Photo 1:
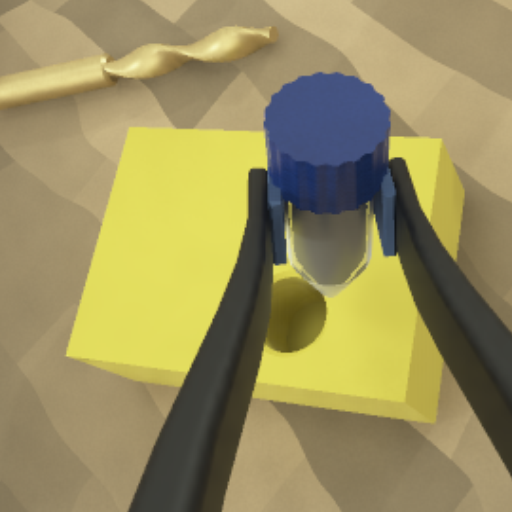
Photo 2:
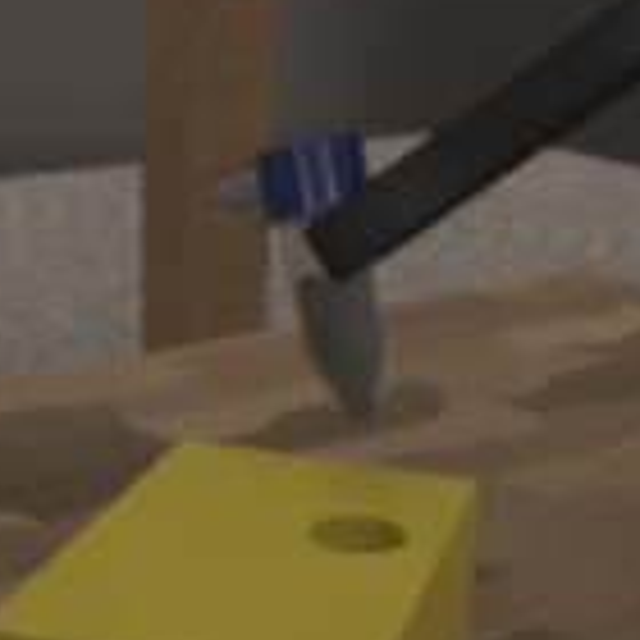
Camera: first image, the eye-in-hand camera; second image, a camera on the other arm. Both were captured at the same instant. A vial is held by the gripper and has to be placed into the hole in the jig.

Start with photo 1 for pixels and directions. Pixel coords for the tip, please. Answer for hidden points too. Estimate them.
[330, 289]

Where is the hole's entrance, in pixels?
[288, 312]

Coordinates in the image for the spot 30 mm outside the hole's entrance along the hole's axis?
[236, 275]

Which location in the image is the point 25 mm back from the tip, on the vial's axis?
[329, 218]

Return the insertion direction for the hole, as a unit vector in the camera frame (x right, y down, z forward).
[0.28, 0.39, 0.88]

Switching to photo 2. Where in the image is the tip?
[364, 428]

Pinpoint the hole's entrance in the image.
[358, 528]

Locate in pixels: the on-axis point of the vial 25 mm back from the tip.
[336, 294]

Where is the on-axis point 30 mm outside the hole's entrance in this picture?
[365, 366]

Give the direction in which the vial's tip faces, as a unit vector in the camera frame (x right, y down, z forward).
[0.20, 0.98, -0.07]

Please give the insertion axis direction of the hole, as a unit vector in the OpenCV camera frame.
[-0.04, 0.97, 0.23]

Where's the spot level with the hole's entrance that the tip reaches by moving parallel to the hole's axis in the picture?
[361, 497]

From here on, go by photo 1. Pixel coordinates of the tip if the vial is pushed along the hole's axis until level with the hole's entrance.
[348, 305]

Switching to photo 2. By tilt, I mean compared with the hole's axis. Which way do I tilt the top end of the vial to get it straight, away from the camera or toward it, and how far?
Toward the camera, 17 degrees

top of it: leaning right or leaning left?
left

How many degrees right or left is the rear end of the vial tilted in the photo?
14° left.

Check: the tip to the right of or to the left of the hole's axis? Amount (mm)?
0 mm

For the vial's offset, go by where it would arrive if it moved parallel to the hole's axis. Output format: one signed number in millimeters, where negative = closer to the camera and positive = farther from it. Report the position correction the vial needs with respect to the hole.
-14

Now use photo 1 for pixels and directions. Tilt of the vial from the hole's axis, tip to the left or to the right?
Left

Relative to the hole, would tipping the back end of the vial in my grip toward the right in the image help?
No
